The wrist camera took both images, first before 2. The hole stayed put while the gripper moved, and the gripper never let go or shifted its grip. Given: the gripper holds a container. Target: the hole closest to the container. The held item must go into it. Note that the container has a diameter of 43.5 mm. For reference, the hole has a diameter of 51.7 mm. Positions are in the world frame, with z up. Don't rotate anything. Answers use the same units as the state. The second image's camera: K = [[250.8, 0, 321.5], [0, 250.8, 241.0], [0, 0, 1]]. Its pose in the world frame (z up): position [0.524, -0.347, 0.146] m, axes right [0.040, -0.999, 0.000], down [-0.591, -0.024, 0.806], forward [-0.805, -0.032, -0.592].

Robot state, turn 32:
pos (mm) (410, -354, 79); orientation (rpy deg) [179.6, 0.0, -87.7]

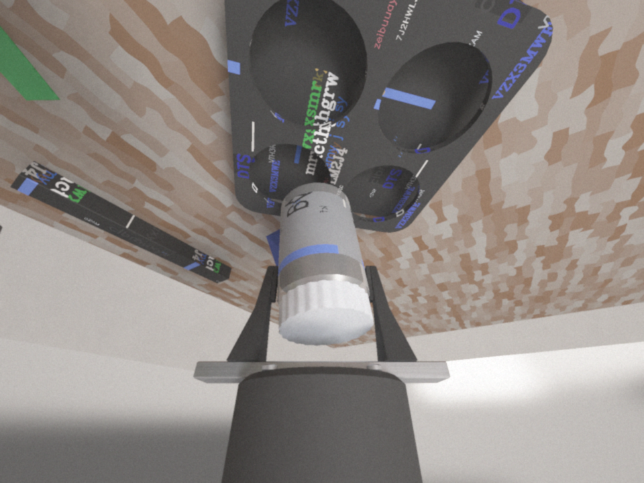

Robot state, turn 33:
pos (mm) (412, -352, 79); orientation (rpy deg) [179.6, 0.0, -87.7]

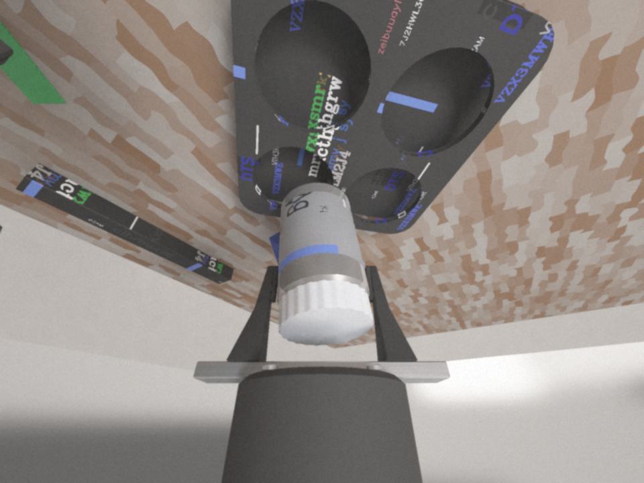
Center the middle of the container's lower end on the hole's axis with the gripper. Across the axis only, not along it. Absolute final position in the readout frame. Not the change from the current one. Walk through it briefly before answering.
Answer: Now at (412, -352, 79)
Move by (9, 15, 0)
x: 412 + 9 = 421
y: -352 + 15 = -337
z: 79 + 0 = 79
Answer: (421, -337, 79)
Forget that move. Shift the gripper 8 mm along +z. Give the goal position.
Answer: (412, -352, 87)
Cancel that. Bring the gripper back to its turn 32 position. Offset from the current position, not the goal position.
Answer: (-2, -2, 0)
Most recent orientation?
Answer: [179.6, 0.0, -87.7]
